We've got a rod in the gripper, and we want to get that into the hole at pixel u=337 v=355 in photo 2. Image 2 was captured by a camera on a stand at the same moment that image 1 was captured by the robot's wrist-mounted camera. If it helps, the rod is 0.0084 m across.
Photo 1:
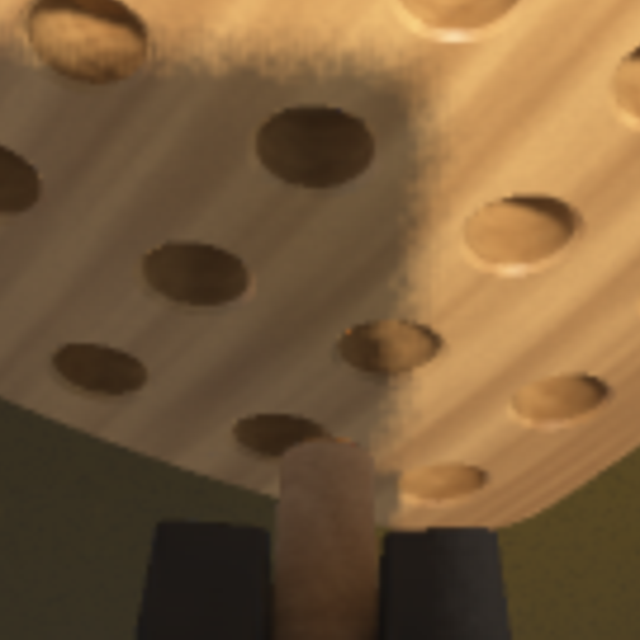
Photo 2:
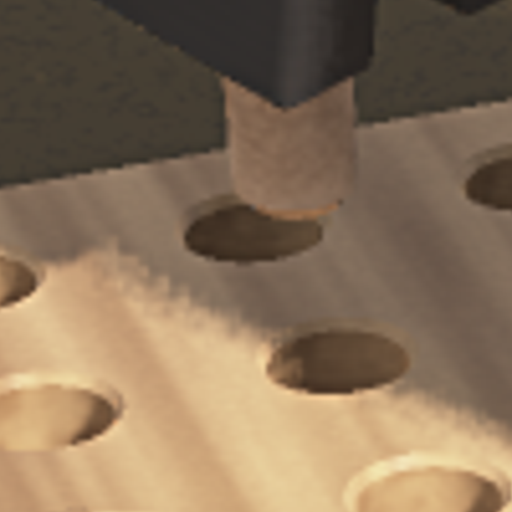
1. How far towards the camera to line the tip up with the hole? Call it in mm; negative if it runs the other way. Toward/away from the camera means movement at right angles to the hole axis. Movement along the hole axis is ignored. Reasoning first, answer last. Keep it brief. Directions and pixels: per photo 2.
Photo 2: tip at (297, 199), hole at (337, 355)
Photo 1: tip at (328, 451), hole at (389, 352)
Let g be the gap along the axis, d the offset away from photo 2's camera, and s the offset to the right in photo 2
s ≈ -1.8 mm
In photo 2 it looks 10.4 mm out along the axis: 0.88 g + 0.47 d = 10.4
In photo 1 it looks -5.7 mm across the axis (right is positive): -0.75 d - 0.66 s = -5.7
Solving: g = 6.9 mm, d = 9.2 mm
=> 9.2

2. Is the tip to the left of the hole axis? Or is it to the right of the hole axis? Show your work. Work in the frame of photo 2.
Tip at (297, 199), hole at (337, 355)
Gap along the axis ≈ 6.9 mm
Pushed straight in, it lands at (305, 291)
Its miss has a component of 27.4 px to the left
Scale that way ≈ 15.29 px/mm
Offset = 27.4 / 15.29 = 1.8 mm
=> left

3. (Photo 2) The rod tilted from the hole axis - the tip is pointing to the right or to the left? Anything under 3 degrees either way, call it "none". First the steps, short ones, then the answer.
Tip at (297, 199)
10 mm back along its center line: (286, 62)
If it were straight, that would be at (286, 62)
The difference has a component of 0.0 px to the left
At about 15.5 px/mm, that's 0.0 / 15.5 = 0.0 mm
Its rear end leans asin(0.0 / 10) = 0° that way
=> none
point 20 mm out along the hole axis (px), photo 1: (393, 532)
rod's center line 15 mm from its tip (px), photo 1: (325, 586)
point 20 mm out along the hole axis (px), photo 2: (316, 79)
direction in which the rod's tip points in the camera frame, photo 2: [-0.02, 0.83, 0.55]
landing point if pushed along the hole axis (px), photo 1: (329, 395)
